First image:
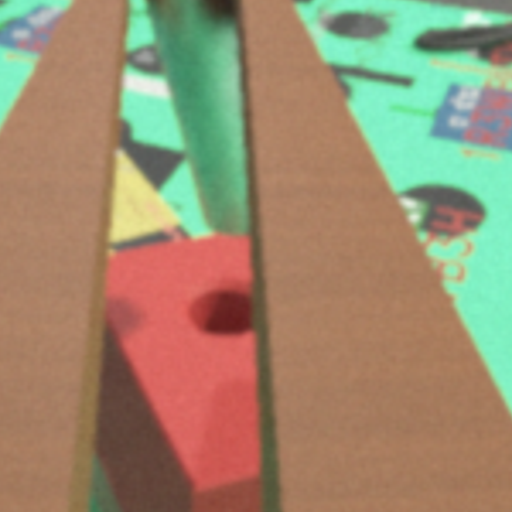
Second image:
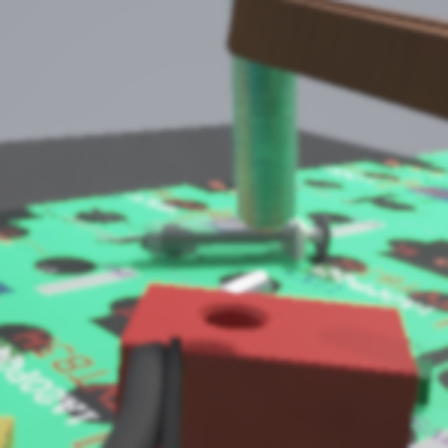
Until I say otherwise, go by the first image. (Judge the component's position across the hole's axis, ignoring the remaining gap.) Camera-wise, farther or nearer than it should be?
Nearer
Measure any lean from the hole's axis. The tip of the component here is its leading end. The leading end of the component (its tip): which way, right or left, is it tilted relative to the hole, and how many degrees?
Right, 14°
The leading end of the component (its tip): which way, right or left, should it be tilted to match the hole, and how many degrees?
Left, 14°
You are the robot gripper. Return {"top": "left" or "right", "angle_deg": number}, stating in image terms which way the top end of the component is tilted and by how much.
{"top": "left", "angle_deg": 14}
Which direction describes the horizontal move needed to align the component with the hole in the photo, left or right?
Left
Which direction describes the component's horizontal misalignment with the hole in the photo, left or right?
Right
